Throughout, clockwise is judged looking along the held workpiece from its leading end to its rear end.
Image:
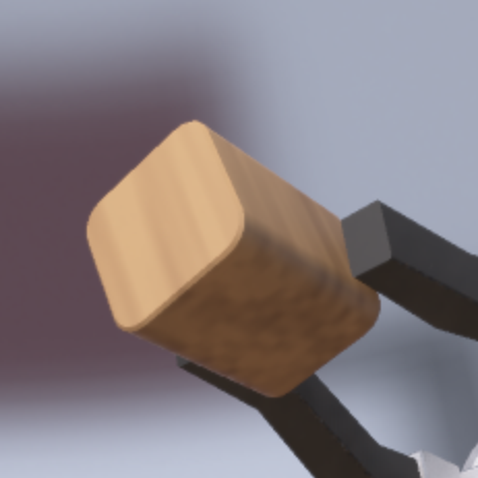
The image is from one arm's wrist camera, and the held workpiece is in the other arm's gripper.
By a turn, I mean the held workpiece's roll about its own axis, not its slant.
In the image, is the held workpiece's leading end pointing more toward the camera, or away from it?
Toward
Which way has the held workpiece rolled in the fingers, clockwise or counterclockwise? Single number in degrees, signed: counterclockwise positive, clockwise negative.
13
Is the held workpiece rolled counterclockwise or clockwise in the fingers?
Counterclockwise
